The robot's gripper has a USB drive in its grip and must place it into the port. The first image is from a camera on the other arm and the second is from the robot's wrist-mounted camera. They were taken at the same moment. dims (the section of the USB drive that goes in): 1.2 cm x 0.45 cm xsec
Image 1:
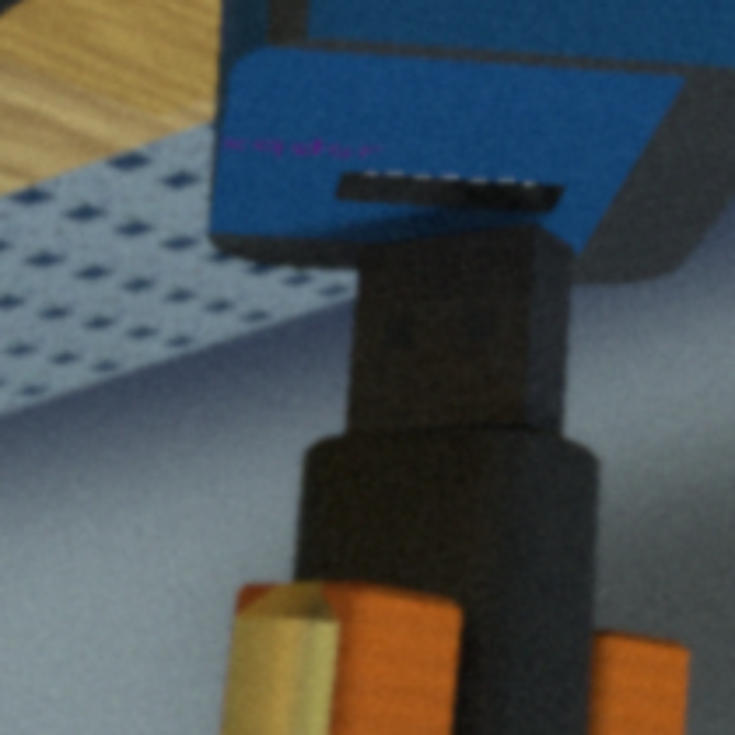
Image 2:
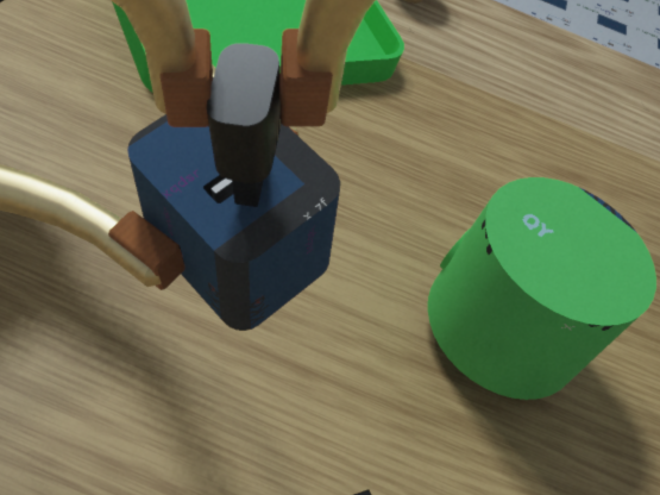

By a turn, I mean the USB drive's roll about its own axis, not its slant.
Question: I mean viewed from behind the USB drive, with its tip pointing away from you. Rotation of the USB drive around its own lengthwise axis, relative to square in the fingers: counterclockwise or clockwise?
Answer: Clockwise
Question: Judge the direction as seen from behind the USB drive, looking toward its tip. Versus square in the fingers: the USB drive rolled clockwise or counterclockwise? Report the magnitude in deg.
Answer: 11° clockwise
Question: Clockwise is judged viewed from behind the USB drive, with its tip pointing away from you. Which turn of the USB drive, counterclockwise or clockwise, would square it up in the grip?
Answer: Counterclockwise
